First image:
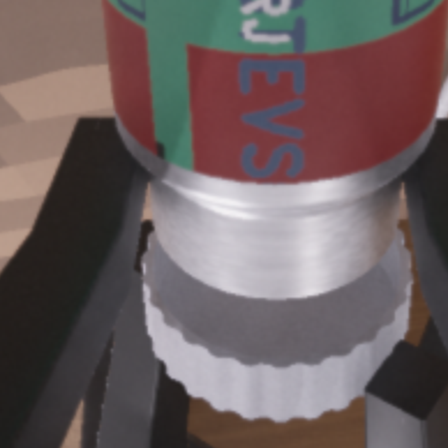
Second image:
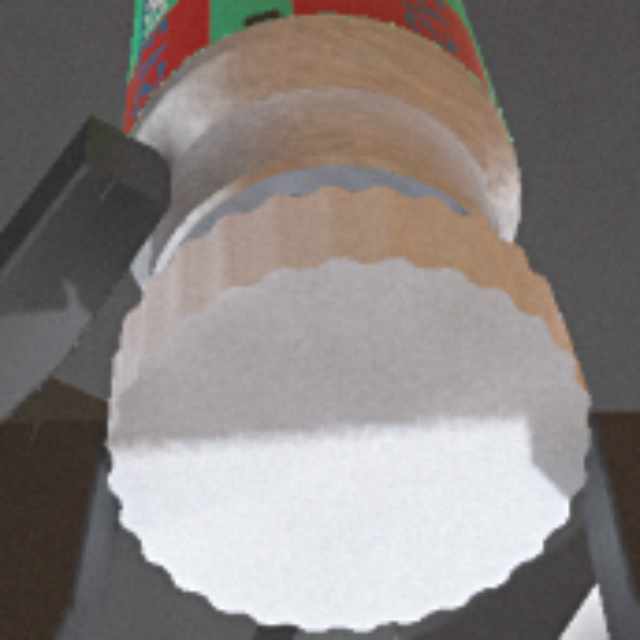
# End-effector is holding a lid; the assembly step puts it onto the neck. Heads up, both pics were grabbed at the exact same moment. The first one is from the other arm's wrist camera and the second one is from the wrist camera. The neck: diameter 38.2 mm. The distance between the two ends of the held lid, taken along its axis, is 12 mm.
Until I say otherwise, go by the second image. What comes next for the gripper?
It's lined up and straight, so guide it straight on.
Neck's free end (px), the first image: (274,208)
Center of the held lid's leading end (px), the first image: (276,256)
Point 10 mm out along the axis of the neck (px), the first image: (274,255)
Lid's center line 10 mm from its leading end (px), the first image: (276,300)
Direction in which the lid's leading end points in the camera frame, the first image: [-0.02, -0.87, -0.50]
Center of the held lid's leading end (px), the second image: (341,381)
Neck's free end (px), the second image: (333,321)
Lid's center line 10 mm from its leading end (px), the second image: (350,449)
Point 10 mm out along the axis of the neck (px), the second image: (341,381)
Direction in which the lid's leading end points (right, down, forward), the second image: [-0.06, -0.55, 0.84]
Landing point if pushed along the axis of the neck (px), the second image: (334,317)
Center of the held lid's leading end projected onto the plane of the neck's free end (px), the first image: (276,206)
